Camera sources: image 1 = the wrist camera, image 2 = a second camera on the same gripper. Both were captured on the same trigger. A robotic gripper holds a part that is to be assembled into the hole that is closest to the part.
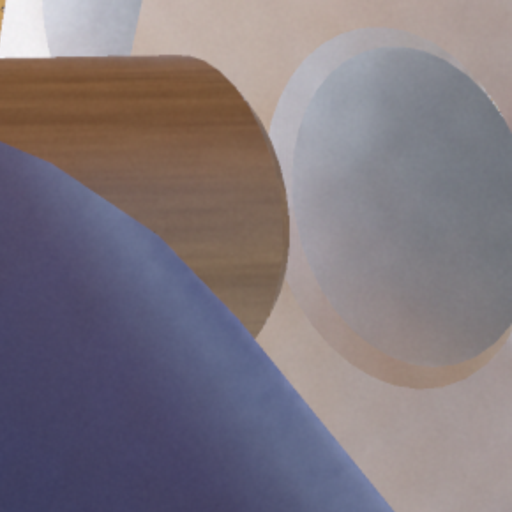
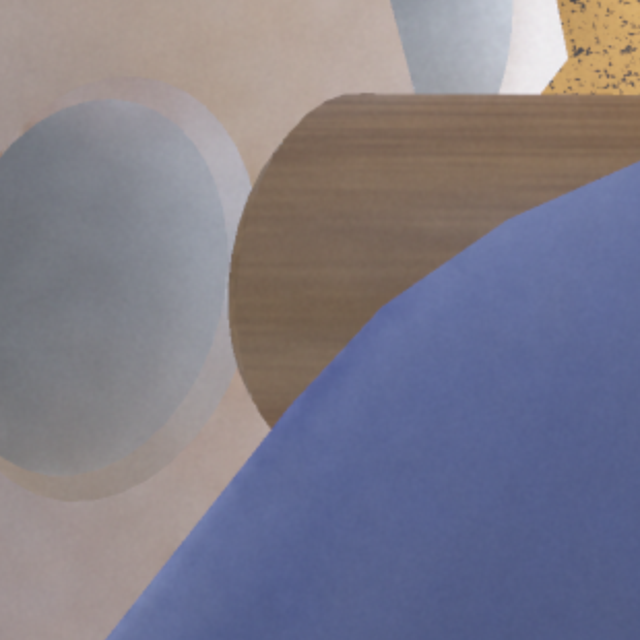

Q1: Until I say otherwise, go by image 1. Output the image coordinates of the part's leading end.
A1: [201, 206]

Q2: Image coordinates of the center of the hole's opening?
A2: [377, 203]

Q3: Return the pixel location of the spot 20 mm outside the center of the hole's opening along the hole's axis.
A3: [182, 207]

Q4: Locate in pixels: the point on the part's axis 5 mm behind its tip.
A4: [153, 207]

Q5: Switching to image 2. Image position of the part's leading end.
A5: [331, 271]

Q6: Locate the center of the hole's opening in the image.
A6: [128, 283]

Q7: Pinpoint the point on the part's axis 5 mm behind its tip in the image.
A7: [388, 272]

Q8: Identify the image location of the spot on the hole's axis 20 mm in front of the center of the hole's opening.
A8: [356, 284]

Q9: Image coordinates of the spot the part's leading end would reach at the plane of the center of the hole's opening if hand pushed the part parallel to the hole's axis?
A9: [134, 270]

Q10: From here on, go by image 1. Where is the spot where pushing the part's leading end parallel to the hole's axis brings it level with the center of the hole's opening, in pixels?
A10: [368, 202]

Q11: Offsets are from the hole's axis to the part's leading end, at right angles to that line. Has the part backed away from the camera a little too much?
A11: Yes
